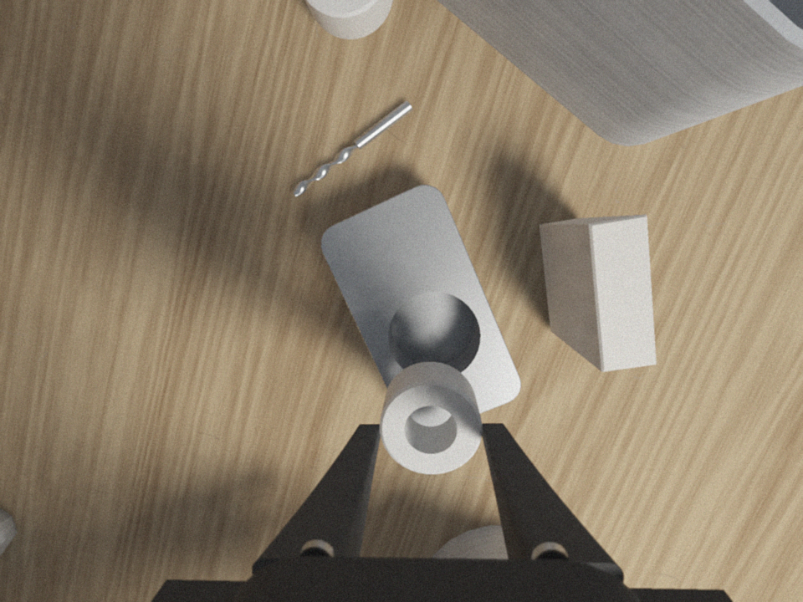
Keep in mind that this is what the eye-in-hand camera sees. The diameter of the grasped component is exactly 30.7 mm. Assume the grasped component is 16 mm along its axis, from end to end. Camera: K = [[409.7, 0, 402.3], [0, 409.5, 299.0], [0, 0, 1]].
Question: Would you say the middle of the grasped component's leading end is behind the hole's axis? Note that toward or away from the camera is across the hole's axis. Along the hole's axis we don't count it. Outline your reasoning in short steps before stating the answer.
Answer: Leading end at [430, 405], hole at [434, 337]
Gap along the axis ≈ 11.7 mm
Pushed straight in, it lands at [429, 391]
Its miss has a component of 53.4 px away from the viewer
Scale that way ≈ 2.67 px/mm
Offset = 53.4 / 2.67 = 20.0 mm
Answer: Yes

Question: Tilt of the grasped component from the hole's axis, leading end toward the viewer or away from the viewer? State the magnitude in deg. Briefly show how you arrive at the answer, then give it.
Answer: If it were straight, the grasped component would be seen about 25° from end-on
It's seen about 27° from end-on
Its rear end leans 27 - 25 = 2° away from the viewer, so its leading end points toward the viewer
Answer: 2 degrees toward
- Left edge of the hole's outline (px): [388, 341]
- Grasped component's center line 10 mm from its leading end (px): [430, 419]
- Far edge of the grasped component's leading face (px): [434, 446]
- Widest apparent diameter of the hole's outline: 92 px
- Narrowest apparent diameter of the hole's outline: 89 px
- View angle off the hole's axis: 15 degrees
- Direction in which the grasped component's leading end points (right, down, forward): [0.06, -0.21, 0.98]
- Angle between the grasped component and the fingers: 0 degrees
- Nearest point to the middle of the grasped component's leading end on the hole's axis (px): [435, 346]
